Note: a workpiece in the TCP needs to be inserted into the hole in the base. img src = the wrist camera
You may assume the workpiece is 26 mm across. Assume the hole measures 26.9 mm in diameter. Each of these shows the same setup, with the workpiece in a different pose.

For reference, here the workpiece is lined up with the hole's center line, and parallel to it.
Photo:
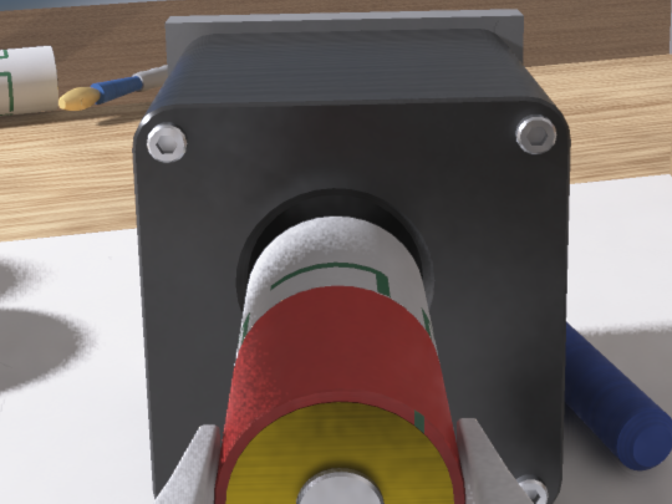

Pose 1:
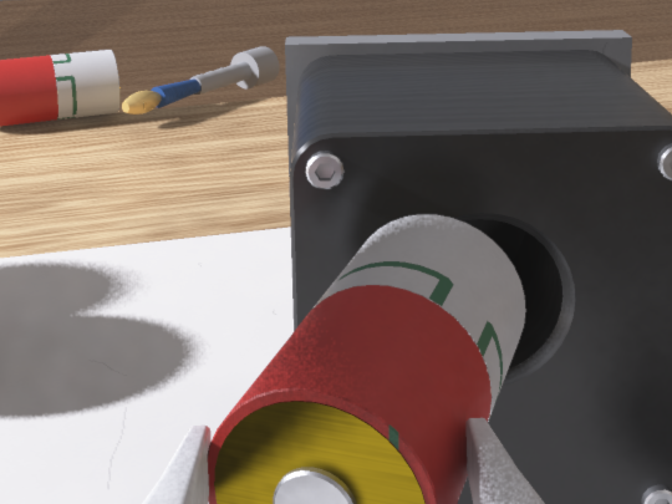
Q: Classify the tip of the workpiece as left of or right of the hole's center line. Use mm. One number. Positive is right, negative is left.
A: -6

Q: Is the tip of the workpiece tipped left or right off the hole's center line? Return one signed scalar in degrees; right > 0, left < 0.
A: 19

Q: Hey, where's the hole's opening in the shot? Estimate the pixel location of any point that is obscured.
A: (480, 302)

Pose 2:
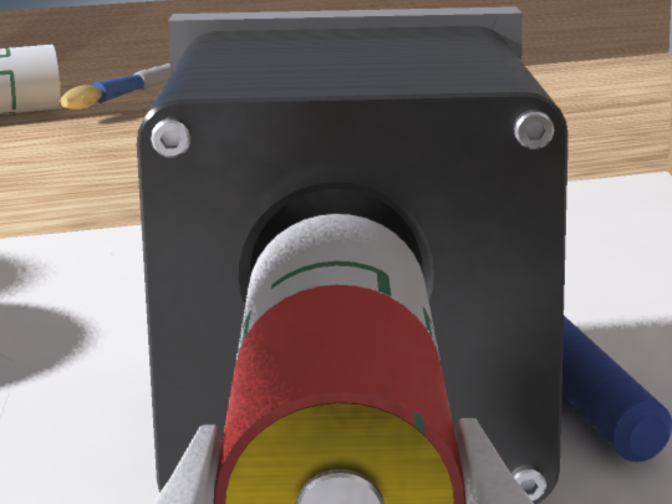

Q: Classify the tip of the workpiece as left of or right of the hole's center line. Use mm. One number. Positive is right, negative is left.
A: 0

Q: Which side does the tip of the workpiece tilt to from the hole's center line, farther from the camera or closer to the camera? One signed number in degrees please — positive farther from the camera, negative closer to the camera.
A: -1

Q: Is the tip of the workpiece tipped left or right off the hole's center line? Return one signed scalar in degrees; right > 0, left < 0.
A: 0

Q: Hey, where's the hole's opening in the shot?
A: (336, 275)

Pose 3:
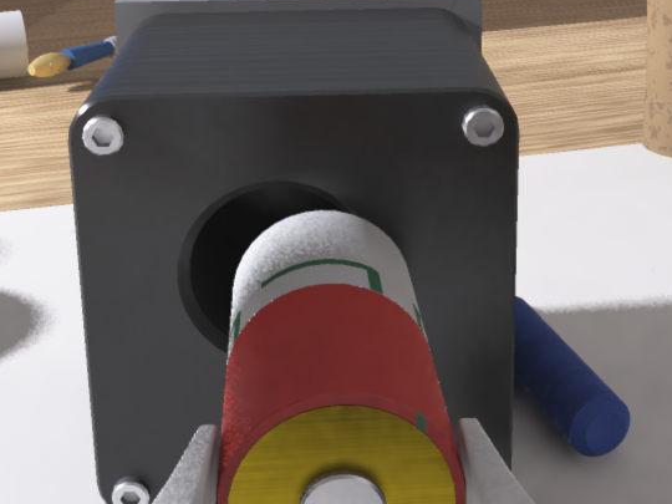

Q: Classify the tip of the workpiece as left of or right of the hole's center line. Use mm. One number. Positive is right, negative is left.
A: 6

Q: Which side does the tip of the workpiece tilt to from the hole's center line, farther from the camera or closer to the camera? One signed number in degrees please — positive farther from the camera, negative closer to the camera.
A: 1

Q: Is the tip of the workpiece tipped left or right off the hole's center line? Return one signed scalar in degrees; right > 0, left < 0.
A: -2

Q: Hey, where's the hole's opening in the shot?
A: (279, 275)

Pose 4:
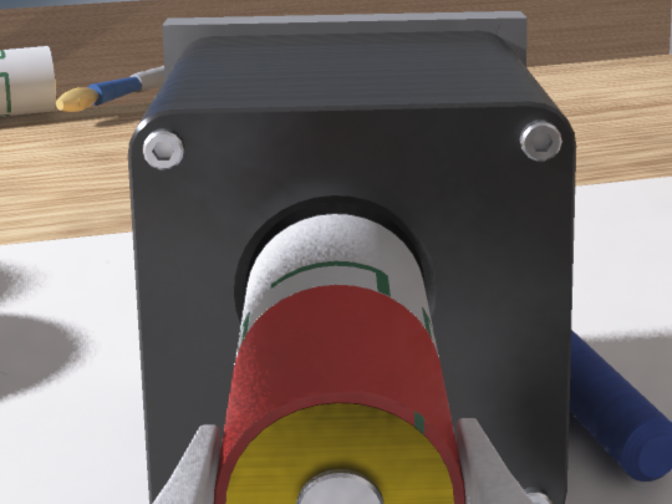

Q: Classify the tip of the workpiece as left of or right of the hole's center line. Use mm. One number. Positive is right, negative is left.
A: 0

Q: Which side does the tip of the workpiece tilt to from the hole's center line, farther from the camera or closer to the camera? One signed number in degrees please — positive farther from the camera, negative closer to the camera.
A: 0

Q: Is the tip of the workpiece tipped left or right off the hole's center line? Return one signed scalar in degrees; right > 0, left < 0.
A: 0

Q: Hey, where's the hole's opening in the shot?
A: (335, 291)

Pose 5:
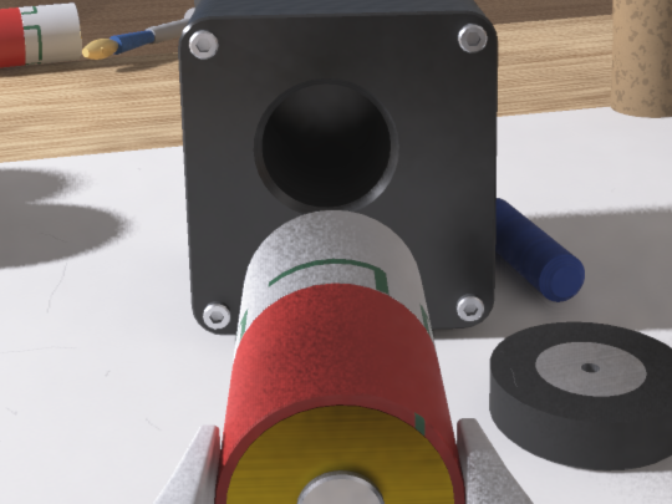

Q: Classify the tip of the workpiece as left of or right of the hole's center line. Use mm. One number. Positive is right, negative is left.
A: 0

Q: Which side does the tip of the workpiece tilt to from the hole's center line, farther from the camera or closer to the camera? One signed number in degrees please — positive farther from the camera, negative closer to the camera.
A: 0

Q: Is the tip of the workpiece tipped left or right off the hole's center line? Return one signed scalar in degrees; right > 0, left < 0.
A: 0

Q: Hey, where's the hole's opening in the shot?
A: (326, 149)

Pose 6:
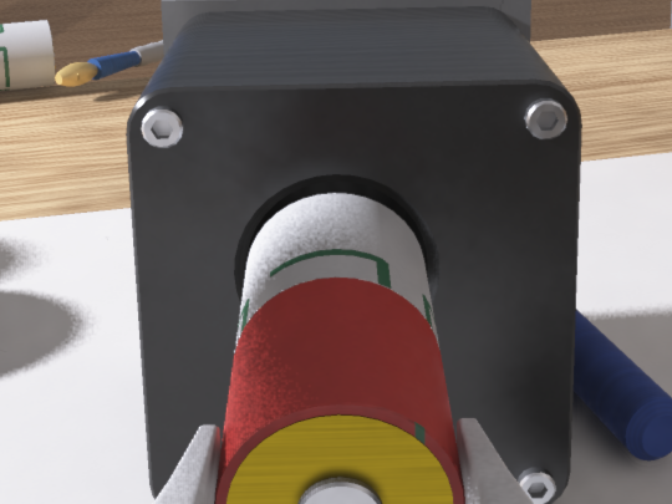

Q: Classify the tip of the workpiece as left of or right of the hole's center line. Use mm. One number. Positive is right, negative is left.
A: 0

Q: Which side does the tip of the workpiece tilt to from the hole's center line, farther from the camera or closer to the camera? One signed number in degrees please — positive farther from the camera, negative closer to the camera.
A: -4

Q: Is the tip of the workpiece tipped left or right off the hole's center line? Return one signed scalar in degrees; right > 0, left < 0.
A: 0

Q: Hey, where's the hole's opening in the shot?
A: (337, 271)

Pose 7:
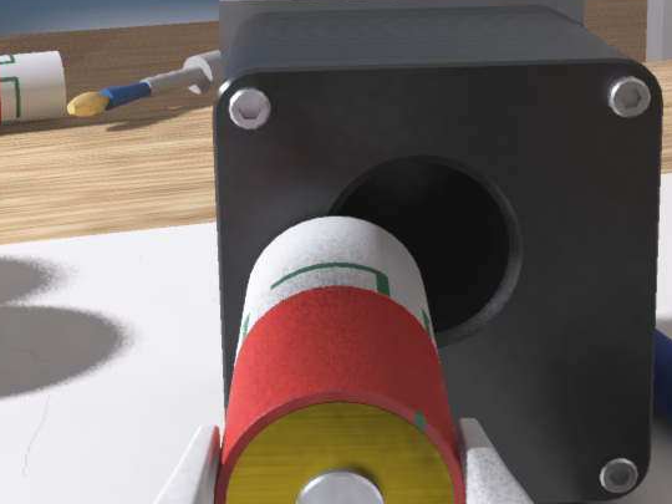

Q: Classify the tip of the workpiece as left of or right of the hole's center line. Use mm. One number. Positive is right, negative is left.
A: -13

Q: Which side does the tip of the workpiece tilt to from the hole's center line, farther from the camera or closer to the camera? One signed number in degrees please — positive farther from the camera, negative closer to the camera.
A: -1

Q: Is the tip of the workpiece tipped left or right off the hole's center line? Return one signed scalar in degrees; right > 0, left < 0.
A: 2

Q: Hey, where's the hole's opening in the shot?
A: (420, 254)
